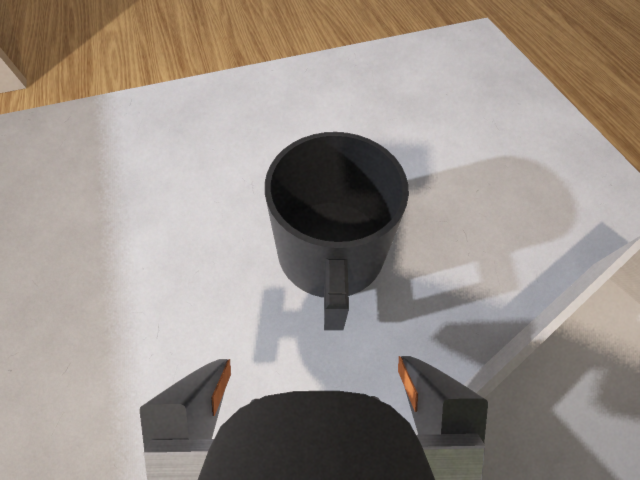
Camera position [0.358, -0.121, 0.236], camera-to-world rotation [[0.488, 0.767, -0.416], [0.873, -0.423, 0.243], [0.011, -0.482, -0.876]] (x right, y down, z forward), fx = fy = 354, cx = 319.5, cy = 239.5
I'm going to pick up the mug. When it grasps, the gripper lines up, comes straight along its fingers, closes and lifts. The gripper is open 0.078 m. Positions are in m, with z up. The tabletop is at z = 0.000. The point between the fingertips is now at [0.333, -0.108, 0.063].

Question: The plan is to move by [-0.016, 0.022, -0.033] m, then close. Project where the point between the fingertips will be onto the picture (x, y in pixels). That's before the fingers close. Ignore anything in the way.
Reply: [334, 331]

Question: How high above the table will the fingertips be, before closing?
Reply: 0.029 m

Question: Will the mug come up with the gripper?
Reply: No

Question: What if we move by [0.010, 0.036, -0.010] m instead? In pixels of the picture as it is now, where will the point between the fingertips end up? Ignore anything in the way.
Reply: [387, 350]

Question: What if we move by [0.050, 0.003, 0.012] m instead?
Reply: [385, 474]

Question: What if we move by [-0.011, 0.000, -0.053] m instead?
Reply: [306, 363]
